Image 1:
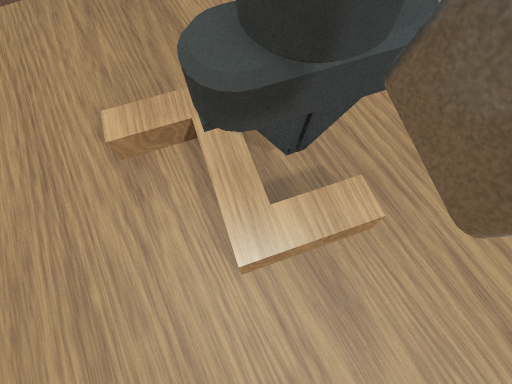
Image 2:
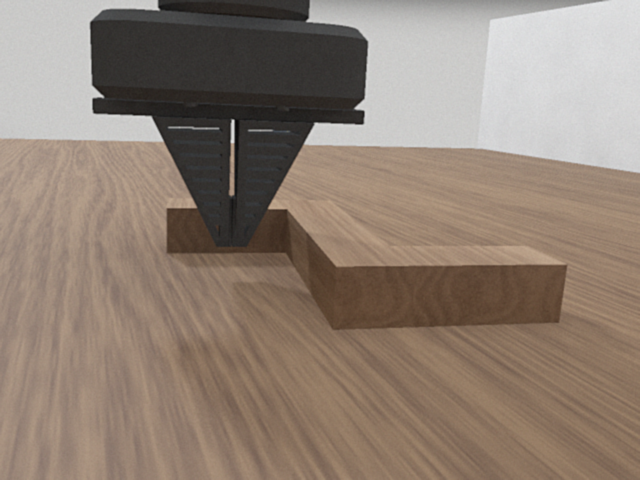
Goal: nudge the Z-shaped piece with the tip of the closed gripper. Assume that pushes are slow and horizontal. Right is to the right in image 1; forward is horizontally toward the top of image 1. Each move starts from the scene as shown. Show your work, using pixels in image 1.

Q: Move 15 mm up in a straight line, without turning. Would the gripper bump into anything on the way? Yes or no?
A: Path of the gripper's tip: [293, 148] to [295, 133]
Height above the table: 13 mm to 28 mm
Nothing is in the way.
Answer: No

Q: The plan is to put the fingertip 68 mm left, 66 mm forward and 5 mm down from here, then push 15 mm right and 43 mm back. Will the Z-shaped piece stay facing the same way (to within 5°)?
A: Center of mass: [229, 166]
Path: [199, 81] to [215, 126]
The line of the push goes through the center of mass.
That leaves almost no lever to turn it.
Answer: Yes

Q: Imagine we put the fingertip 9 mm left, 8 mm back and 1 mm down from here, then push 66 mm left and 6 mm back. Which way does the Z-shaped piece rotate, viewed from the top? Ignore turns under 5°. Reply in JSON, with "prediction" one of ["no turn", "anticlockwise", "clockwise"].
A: Center of mass: [229, 166]
Path: [280, 160] to [176, 169]
Looking along the push, its line passes 1 mm right of the center of mass.
That leaves almost no lever to turn it.
Answer: {"prediction": "no turn"}

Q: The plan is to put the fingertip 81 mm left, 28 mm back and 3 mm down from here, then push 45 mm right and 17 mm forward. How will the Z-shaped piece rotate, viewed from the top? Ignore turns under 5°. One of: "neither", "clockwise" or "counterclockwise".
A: Center of mass: [229, 166]
Path: [165, 189] to [238, 165]
The line of the push goes through the center of mass.
That leaves almost no lever to turn it.
Answer: neither

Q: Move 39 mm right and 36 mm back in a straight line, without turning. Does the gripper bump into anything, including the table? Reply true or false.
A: Path of the gripper's tip: [293, 148] to [362, 197]
Height above the table: 13 mm to 13 mm
After 35 mm, a finger hits the Z-shaped piece at [330, 185].
Answer: true

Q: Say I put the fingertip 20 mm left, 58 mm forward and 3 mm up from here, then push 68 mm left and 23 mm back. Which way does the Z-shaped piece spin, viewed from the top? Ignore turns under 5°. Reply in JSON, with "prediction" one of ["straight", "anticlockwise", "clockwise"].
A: Center of mass: [229, 166]
Path: [261, 79] to [164, 106]
Looking along the push, its line passes 60 mm right of the center of mass.
Pushing on the right turns it counterclockwise.
Answer: {"prediction": "anticlockwise"}
